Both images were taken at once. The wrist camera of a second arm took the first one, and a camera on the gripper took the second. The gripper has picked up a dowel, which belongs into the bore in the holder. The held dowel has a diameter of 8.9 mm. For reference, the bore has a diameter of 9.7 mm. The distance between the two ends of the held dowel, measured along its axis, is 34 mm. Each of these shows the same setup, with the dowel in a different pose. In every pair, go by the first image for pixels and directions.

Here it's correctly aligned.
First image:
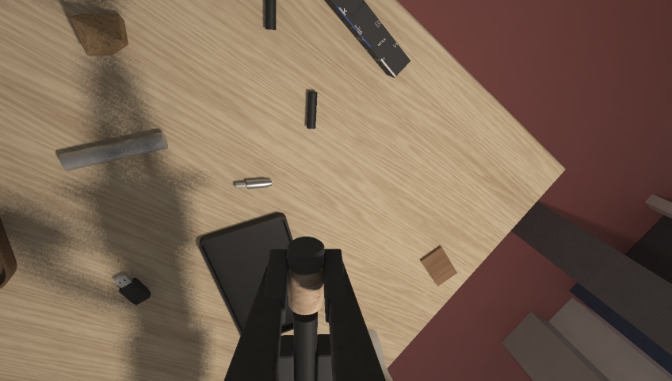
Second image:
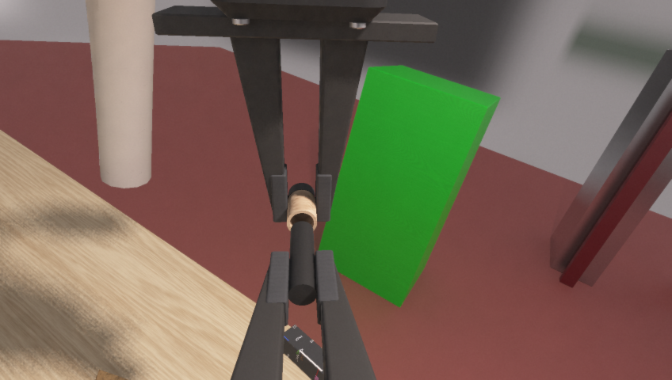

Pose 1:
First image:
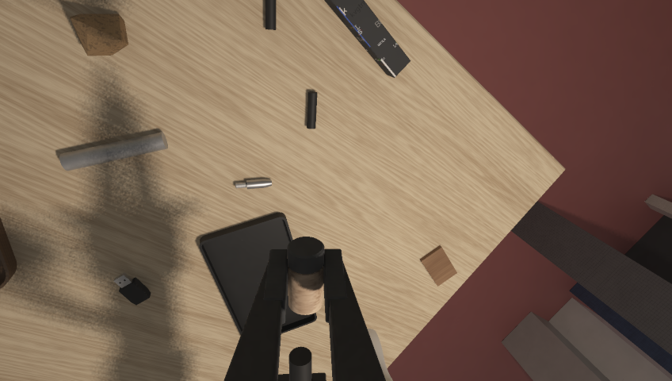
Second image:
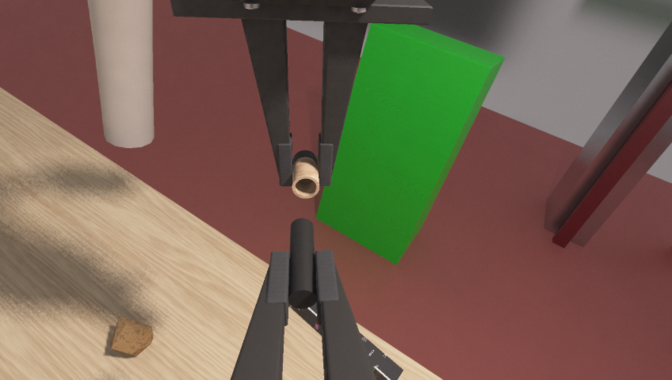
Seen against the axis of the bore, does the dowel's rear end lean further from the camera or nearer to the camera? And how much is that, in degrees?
0°

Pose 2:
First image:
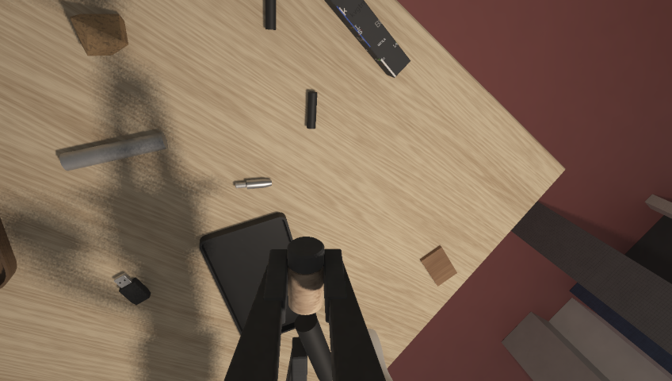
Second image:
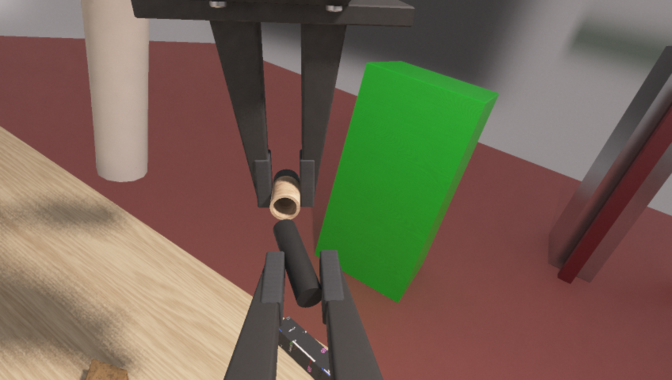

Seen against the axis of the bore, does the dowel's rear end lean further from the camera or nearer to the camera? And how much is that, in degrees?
Further, 6°

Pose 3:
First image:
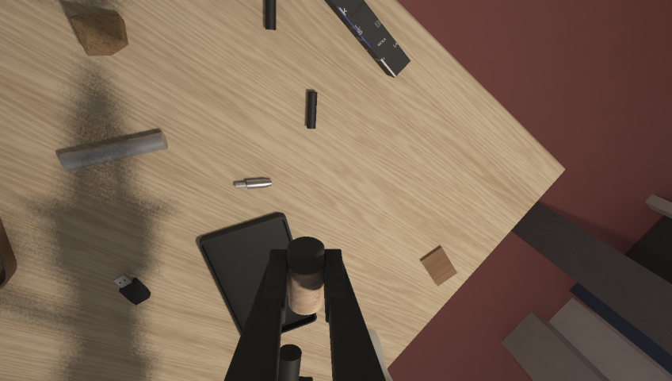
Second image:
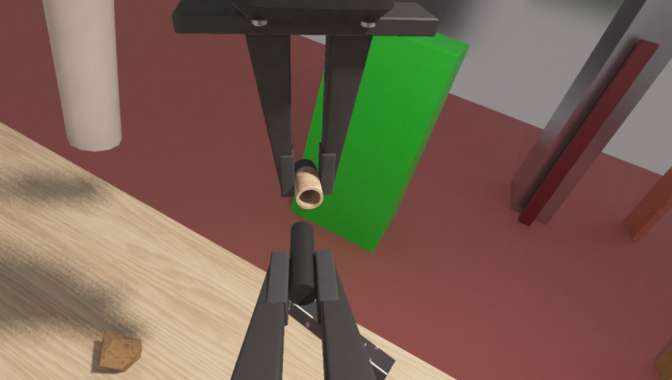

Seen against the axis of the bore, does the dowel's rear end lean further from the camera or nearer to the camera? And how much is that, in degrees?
Nearer, 8°

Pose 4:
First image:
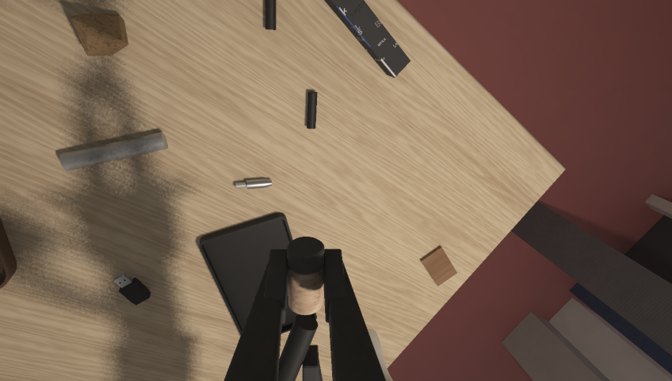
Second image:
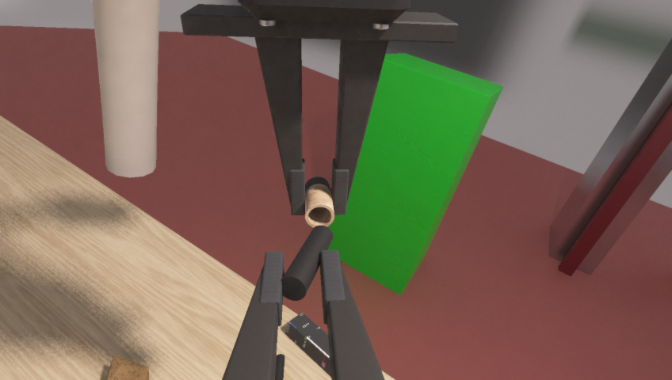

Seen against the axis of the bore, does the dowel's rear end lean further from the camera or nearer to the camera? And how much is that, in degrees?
Nearer, 8°
